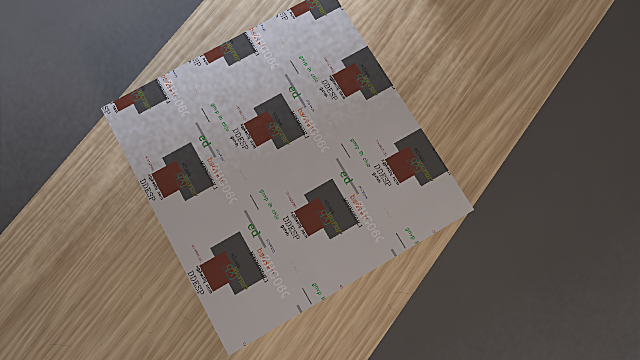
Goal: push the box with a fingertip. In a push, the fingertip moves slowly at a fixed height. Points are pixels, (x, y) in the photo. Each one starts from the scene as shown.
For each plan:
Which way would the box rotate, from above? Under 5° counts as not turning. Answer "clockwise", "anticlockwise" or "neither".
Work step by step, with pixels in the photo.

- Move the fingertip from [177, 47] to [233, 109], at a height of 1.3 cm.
Center of mass: [285, 167]
Looking along the push, its line passes 0.1 cm left of the center of mass.
That leaves almost no lever to turn it.
Answer: neither

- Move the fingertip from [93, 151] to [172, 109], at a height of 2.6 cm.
Center of mass: [285, 167]
Looking along the push, its line passes 7.4 cm left of the center of mass.
Pushing on the left turns it clockwise.
Answer: clockwise

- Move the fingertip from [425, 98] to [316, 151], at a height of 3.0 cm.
Center of mass: [285, 167]
Looking along the push, its line passes 0.1 cm left of the center of mass.
That leaves almost no lever to turn it.
Answer: neither

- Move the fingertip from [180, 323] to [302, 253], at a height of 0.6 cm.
Center of mass: [285, 167]
Looking along the push, its line passes 5.3 cm right of the center of mass.
Pushing on the right turns it counterclockwise.
Answer: anticlockwise

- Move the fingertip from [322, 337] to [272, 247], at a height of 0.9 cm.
Center of mass: [285, 167]
Looking along the push, its line passes 3.4 cm left of the center of mass.
Pushing on the left turns it clockwise.
Answer: clockwise
